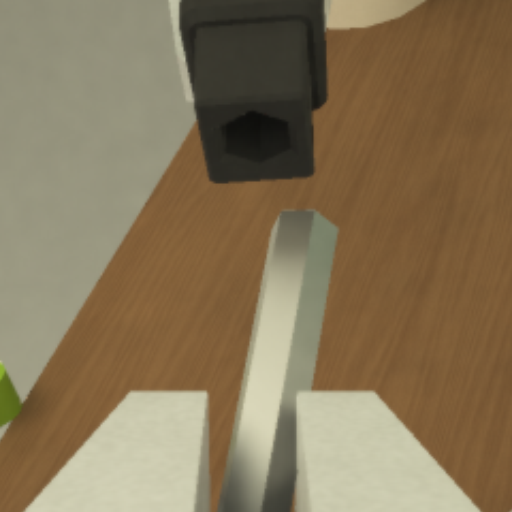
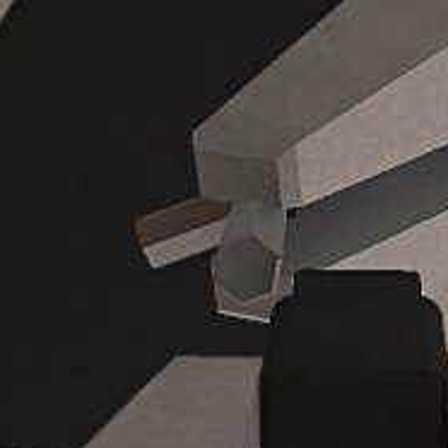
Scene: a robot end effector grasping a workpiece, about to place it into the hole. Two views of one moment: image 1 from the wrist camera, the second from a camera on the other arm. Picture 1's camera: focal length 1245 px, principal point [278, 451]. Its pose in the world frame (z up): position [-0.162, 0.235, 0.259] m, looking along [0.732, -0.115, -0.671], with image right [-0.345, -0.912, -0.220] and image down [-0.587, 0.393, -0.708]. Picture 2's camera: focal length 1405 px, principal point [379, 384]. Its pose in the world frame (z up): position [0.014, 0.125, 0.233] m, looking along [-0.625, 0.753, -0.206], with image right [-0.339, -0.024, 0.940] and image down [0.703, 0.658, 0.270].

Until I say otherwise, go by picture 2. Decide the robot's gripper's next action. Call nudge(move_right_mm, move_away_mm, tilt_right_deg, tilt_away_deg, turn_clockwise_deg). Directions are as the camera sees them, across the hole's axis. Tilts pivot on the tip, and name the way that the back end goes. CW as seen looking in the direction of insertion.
nudge(9.9, 2.6, 1, -10, -21)
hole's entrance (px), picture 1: [256, 143]
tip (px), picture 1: [305, 225]
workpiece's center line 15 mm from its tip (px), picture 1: [280, 364]
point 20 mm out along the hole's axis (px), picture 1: [257, 334]
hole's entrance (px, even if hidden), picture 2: [356, 320]
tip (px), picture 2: [246, 271]
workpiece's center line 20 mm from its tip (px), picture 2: [255, 232]
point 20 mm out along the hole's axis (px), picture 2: [357, 240]
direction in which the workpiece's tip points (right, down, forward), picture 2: [0.05, 0.28, -0.96]
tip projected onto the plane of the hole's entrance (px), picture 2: [245, 279]
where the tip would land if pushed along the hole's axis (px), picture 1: [305, 210]

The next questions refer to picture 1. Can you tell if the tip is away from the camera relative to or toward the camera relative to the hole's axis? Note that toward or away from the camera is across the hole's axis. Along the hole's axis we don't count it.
away

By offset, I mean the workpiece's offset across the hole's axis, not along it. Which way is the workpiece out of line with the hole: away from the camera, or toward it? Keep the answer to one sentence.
It is out of line away from the camera.
